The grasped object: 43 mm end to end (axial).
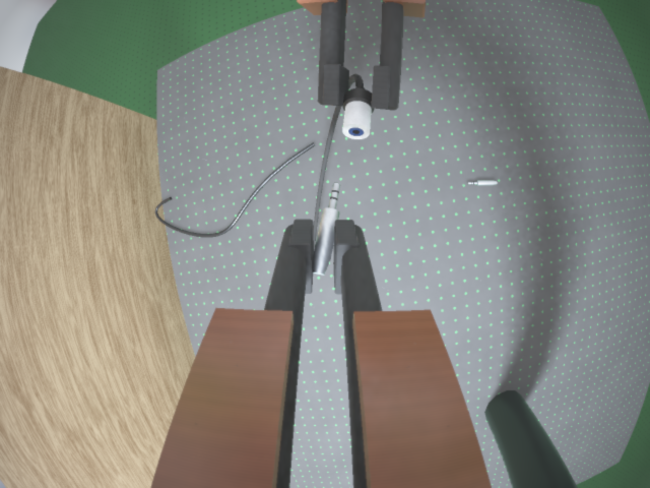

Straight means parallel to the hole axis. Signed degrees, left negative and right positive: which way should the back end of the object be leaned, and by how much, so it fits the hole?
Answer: +4°
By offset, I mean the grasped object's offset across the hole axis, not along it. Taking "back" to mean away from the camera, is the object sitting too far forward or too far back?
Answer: too far back
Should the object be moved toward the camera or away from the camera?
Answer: toward the camera
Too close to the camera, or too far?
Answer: Too far.
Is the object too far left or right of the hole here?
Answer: left
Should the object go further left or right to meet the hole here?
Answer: right
